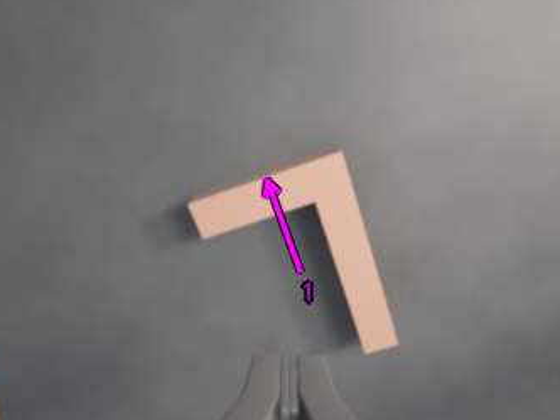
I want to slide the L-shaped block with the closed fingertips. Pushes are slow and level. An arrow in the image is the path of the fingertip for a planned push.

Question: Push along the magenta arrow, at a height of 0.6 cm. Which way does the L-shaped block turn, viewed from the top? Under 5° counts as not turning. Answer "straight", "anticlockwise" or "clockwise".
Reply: clockwise
